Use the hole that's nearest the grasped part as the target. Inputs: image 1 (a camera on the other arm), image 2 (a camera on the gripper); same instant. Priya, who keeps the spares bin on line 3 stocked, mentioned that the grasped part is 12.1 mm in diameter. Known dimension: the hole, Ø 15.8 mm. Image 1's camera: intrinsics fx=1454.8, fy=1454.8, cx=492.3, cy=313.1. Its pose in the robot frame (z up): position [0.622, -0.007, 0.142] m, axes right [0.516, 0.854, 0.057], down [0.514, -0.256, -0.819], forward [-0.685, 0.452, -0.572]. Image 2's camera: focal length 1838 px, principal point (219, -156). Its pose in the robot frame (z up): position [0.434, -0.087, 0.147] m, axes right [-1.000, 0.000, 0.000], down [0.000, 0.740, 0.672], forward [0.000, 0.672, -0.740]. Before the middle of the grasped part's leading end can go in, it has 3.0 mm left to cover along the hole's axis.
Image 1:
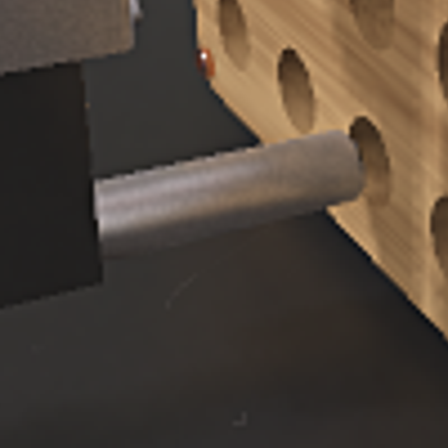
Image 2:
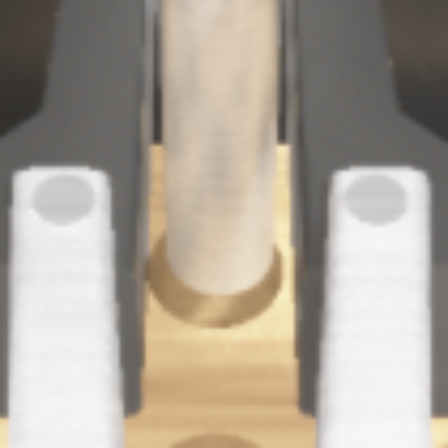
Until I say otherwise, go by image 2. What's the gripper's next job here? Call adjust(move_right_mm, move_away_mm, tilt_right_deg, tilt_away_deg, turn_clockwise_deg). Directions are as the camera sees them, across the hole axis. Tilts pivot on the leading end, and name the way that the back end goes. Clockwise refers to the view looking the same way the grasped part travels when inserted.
adjust(-0.5, 0.2, 0, 0, 0)
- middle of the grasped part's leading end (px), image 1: (352, 163)
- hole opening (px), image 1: (369, 162)
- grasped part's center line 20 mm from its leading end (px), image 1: (238, 190)
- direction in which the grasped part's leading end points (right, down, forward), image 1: [0.85, -0.26, 0.45]
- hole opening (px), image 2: (215, 269)
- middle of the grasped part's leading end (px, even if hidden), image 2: (220, 255)
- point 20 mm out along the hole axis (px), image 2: (215, 160)
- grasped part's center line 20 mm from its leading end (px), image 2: (220, 144)
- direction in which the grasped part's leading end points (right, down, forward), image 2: [0.00, 0.74, 0.67]
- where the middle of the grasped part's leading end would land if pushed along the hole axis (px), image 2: (220, 270)
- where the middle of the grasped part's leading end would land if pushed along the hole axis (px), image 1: (368, 160)
